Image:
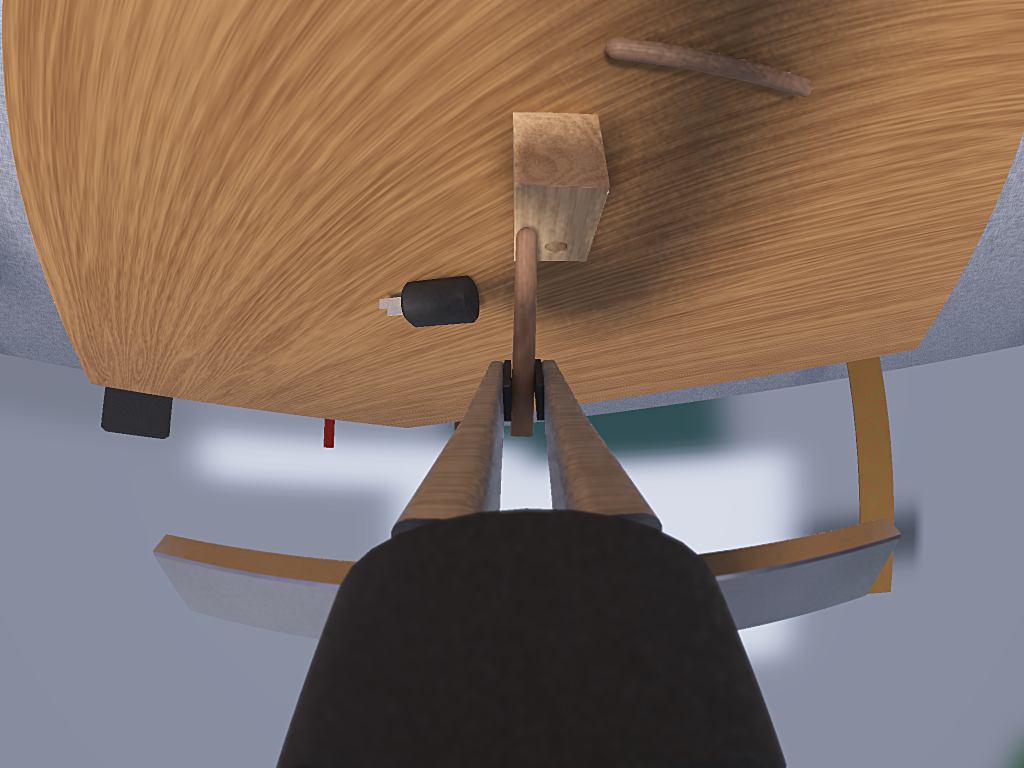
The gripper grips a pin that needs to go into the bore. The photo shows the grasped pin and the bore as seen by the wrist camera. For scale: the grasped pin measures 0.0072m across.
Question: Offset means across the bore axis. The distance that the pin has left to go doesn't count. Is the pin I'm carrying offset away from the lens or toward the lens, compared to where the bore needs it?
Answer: It's offset toward the lens.

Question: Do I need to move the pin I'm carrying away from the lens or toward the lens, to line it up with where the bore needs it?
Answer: I need to move it away from the lens.

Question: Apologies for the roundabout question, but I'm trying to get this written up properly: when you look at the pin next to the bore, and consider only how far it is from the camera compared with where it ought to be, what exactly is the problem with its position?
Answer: It's too close to the camera

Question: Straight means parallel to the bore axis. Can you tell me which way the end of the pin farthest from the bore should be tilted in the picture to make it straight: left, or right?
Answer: Right

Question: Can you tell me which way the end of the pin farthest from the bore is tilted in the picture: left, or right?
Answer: Left

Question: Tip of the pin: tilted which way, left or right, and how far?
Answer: 3° to the right

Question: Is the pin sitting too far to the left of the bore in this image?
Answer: Yes

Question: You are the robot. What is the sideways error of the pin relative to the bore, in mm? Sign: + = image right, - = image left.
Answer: -10.2 mm

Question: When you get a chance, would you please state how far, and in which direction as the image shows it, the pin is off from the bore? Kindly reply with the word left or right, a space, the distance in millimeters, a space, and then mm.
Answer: left 10.2 mm

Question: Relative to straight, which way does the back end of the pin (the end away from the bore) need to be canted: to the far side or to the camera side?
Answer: Camera side
